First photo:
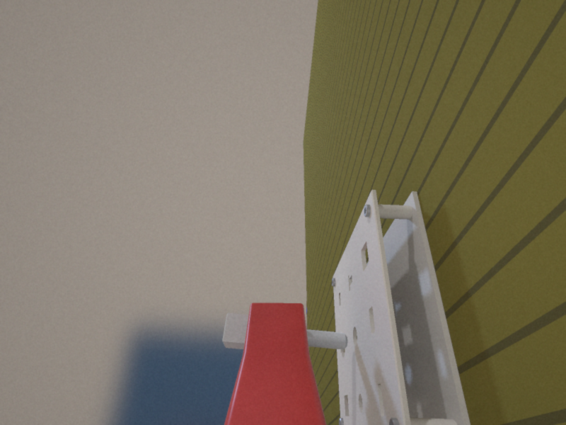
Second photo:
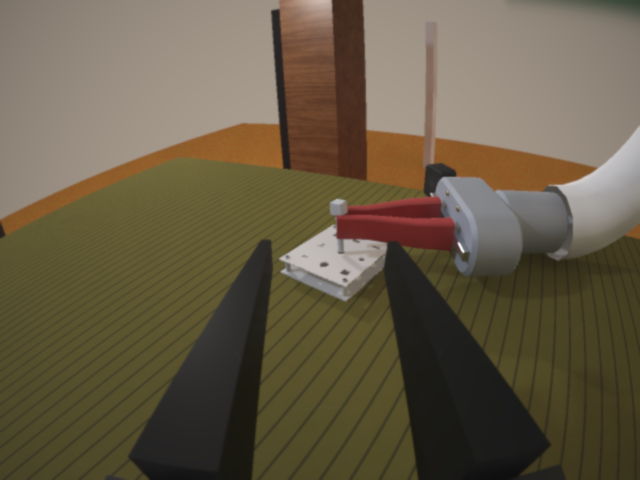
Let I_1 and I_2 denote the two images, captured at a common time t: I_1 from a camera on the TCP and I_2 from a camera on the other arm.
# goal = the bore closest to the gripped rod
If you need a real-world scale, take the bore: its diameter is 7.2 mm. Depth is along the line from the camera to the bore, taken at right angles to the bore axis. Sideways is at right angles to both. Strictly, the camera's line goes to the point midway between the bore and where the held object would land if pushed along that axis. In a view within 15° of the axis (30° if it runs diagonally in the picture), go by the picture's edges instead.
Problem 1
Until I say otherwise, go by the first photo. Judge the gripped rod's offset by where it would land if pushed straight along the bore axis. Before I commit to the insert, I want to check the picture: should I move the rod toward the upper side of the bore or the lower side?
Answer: Move it toward the upper side in the picture.
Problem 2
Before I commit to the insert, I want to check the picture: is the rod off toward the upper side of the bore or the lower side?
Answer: It's off toward the lower side in the picture.
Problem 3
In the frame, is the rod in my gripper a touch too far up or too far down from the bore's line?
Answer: down
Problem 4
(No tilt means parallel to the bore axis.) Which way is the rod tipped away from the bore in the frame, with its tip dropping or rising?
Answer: dropping
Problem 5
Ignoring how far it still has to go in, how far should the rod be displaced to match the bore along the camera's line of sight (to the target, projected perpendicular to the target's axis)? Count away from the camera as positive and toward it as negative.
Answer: -2 mm
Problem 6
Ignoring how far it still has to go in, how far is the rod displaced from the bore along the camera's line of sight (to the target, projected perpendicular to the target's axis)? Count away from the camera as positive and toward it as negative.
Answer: +2 mm
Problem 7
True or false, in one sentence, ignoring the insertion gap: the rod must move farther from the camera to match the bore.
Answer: False, it must not move farther from the camera.
